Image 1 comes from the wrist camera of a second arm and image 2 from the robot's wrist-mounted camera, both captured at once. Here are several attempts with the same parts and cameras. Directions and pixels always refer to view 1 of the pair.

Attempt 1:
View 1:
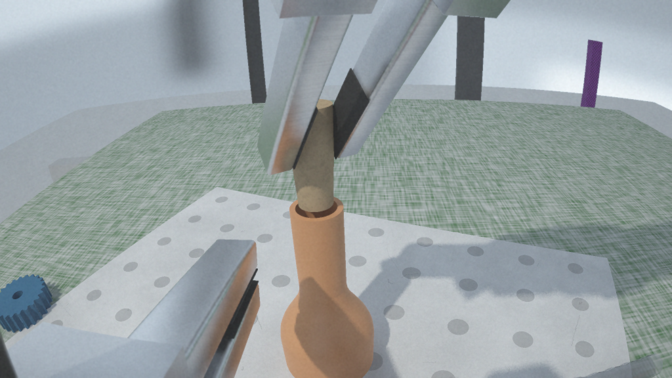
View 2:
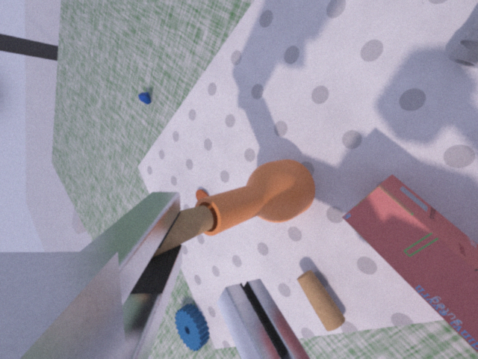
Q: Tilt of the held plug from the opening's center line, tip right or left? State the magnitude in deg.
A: 0°
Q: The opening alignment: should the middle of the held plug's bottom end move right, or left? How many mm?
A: 0 mm
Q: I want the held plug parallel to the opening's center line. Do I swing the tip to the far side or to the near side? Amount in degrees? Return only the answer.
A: 0°
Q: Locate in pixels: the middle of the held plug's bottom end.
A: (315,203)
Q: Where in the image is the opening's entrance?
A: (316,207)
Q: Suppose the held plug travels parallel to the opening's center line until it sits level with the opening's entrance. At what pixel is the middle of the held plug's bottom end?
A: (316,207)
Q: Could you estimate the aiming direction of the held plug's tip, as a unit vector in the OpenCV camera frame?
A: [0.04, 0.89, 0.45]

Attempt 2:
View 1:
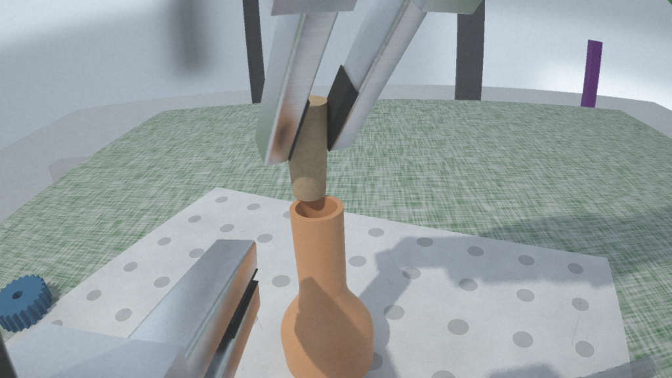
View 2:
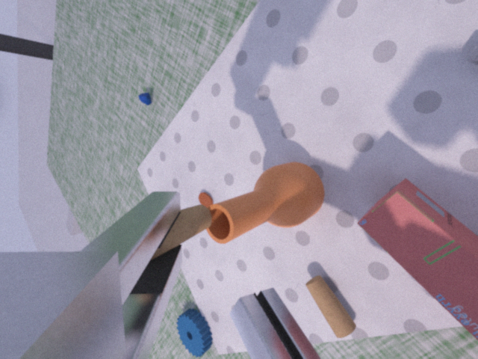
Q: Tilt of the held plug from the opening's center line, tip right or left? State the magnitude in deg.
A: Left, 1°
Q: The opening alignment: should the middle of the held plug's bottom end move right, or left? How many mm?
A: Right, 3 mm
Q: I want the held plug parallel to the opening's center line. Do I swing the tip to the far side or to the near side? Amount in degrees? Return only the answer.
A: Near side, 4°
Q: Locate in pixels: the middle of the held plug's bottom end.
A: (309,192)
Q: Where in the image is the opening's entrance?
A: (316,207)
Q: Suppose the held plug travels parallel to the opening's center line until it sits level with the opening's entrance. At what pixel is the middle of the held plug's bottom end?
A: (309,195)
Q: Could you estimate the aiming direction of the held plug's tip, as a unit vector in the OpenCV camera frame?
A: [0.01, 0.86, 0.51]
